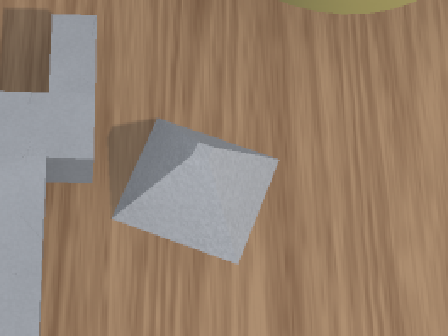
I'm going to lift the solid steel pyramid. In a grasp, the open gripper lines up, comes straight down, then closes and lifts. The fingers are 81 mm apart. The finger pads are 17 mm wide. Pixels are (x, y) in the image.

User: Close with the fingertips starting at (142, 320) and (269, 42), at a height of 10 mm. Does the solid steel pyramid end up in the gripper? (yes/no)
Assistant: no
